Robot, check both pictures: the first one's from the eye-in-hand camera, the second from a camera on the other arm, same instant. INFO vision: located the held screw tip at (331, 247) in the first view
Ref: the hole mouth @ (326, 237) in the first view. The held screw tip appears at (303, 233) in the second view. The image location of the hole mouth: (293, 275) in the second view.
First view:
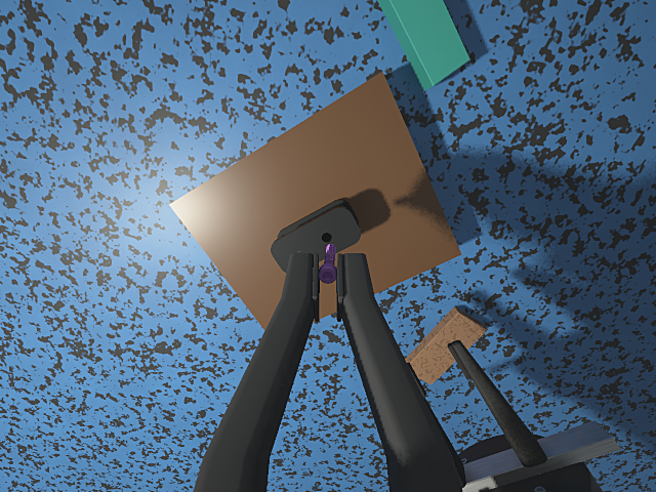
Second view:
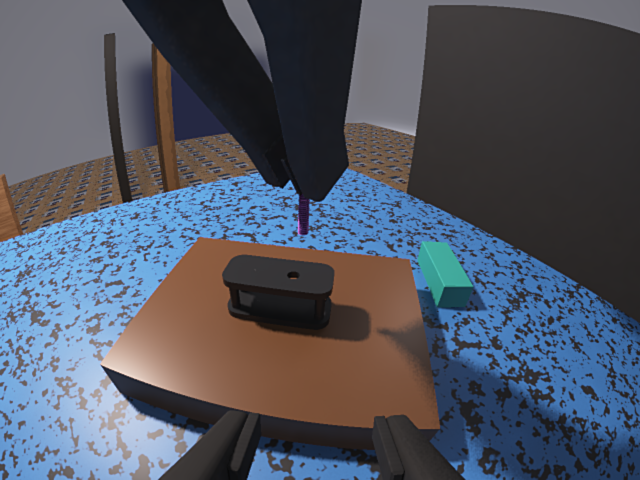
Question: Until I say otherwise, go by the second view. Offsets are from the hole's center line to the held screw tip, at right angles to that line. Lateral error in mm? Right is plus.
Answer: 4.3 mm
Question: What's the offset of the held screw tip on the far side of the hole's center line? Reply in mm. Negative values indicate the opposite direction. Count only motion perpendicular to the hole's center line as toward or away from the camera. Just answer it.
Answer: 0.2
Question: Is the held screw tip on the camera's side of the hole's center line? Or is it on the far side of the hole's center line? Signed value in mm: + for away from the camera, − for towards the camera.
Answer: 0.2
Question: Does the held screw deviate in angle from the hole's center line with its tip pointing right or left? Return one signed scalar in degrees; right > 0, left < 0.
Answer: 0
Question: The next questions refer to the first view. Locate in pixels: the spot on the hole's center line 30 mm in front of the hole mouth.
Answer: (324, 257)
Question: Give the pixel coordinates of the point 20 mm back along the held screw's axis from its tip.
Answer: (329, 262)
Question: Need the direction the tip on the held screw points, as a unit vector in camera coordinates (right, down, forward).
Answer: [0.06, -0.33, 0.94]
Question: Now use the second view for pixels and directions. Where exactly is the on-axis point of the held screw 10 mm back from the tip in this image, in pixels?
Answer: (303, 212)
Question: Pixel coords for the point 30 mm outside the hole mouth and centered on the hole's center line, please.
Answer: (293, 220)
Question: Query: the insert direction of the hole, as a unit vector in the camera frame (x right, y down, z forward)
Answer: [-0.05, 0.86, 0.51]
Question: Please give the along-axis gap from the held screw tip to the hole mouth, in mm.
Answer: 23.6
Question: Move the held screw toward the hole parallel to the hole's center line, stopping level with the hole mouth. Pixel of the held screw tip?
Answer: (302, 275)
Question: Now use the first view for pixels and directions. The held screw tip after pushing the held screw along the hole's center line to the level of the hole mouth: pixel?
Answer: (332, 233)
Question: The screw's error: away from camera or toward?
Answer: Toward the camera.
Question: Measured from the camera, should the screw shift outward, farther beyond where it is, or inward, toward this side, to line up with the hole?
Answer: Outward
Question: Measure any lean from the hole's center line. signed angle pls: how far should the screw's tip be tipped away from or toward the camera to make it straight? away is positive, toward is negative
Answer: -2°
